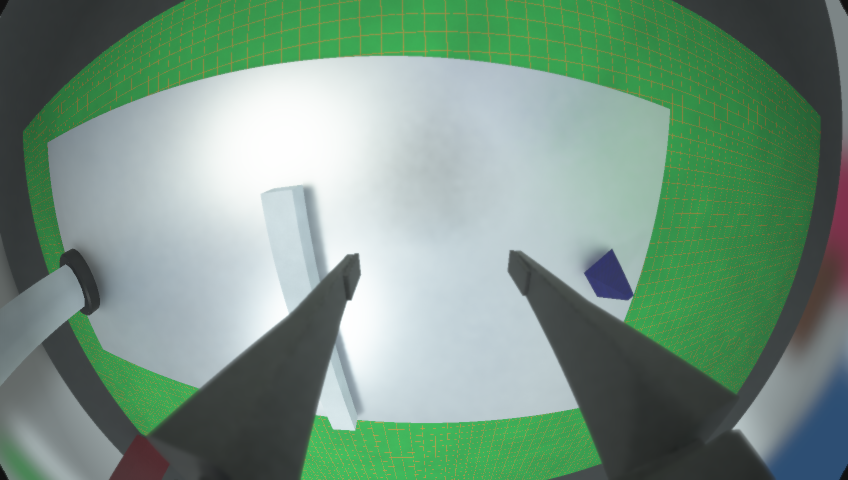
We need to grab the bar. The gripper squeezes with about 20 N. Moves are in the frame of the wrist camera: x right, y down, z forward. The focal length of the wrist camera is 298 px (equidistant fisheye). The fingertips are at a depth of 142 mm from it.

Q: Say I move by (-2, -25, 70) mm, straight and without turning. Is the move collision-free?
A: No

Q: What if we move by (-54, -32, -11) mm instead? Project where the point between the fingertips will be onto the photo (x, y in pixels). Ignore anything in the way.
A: (319, 193)

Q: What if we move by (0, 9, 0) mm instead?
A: (435, 281)

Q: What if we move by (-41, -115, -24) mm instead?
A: (350, 27)

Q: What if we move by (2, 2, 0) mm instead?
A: (438, 267)

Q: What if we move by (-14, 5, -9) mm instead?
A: (403, 275)

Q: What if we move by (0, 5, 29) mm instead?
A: (433, 266)

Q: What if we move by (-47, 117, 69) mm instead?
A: (372, 401)

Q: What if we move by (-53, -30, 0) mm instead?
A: (327, 201)
